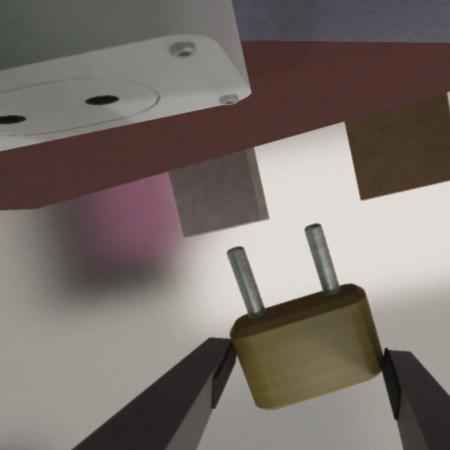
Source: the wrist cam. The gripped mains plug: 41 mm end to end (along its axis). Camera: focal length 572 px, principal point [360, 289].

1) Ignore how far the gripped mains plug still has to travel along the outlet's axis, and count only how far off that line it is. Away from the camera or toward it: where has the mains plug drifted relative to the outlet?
Away from it

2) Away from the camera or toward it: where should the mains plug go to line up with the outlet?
Toward it

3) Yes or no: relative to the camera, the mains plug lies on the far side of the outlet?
Yes

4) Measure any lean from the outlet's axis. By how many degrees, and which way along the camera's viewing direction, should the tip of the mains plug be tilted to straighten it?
11° away from the camera

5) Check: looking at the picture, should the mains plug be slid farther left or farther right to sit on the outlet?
Farther left

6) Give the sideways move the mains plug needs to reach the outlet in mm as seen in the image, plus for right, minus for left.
-38.0 mm

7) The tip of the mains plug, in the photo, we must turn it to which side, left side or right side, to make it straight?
right
